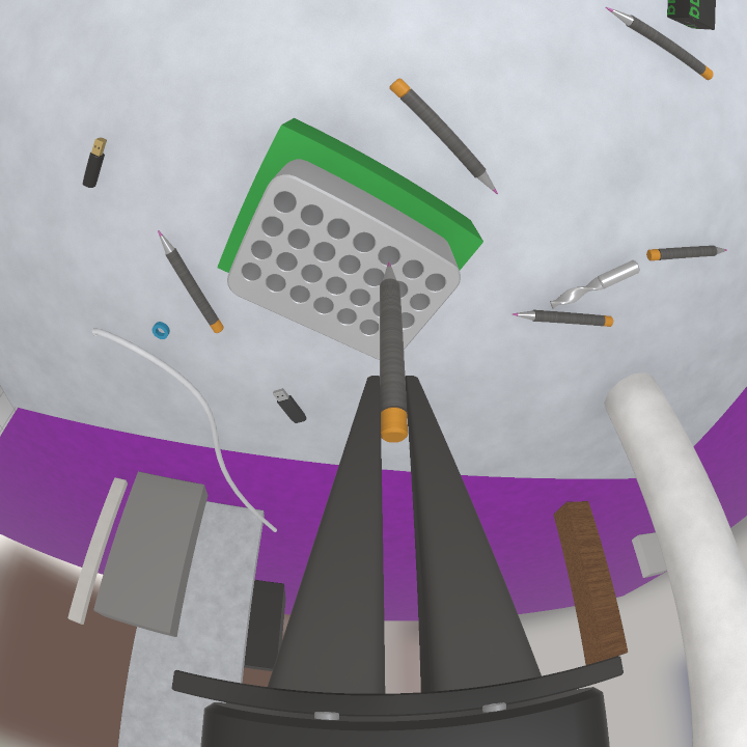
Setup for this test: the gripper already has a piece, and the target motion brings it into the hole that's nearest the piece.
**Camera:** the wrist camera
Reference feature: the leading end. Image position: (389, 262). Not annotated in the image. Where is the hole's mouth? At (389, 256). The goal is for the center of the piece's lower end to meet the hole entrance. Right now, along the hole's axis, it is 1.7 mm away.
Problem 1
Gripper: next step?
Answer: Swing the piece's back end 9 degrees toward the viewer, pivoting on its leading end. Shift the piece 3.0 mm toward the viewer. Then slide it straight in.
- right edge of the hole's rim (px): (399, 255)
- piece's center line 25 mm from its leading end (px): (390, 292)
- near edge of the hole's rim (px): (388, 246)
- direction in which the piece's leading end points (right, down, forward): [0.01, -0.79, 0.62]
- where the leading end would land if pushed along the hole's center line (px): (388, 261)
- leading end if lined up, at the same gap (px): (389, 257)
